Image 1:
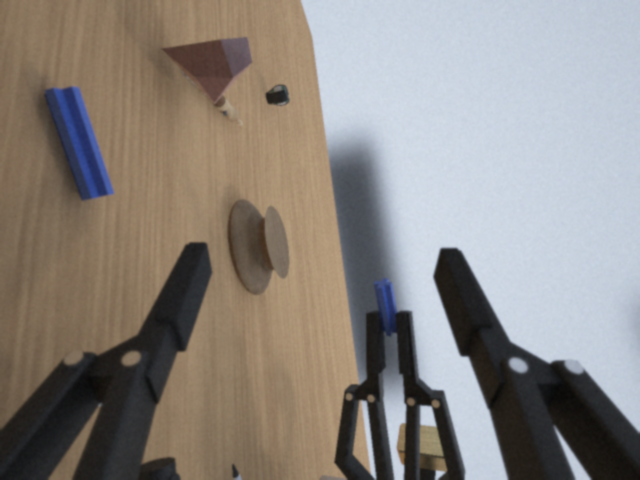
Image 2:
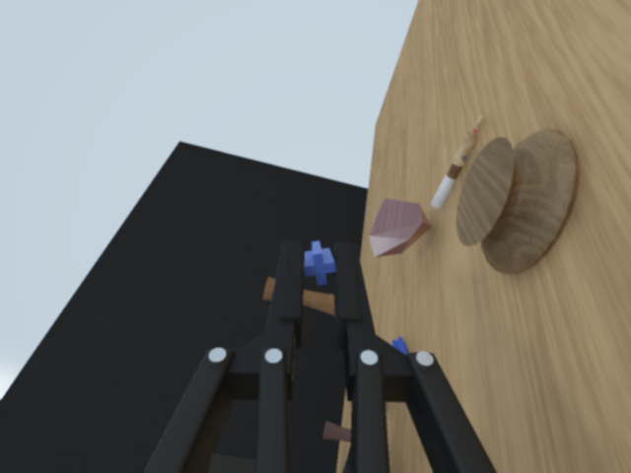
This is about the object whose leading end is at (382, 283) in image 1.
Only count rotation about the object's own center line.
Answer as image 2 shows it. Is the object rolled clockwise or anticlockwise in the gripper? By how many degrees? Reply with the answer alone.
anticlockwise, 10.1°

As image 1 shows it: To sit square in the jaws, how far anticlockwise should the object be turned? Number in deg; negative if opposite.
10.1

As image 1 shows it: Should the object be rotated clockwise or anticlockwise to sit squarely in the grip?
anticlockwise
